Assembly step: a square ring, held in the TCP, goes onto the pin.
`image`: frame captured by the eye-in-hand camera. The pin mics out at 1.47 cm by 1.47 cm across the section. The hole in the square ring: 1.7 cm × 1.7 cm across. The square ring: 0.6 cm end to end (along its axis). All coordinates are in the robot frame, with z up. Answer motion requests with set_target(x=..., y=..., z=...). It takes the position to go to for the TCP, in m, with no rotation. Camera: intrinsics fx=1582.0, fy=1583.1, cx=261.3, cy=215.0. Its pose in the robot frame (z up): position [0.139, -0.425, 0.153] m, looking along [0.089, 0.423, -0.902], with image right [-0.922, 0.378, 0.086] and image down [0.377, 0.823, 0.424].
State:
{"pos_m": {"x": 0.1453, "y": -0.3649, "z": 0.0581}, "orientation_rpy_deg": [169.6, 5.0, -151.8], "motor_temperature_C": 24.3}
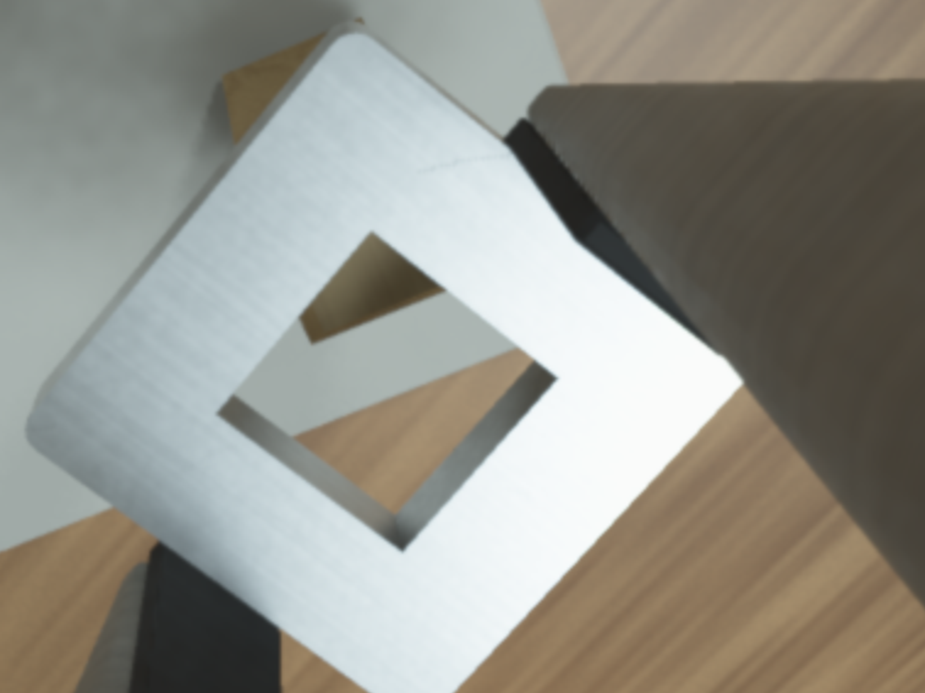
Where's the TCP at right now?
{"x": 0.1453, "y": -0.3649, "z": 0.0581}

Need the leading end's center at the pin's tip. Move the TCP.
set_target(x=0.1438, y=-0.3663, z=0.0433)
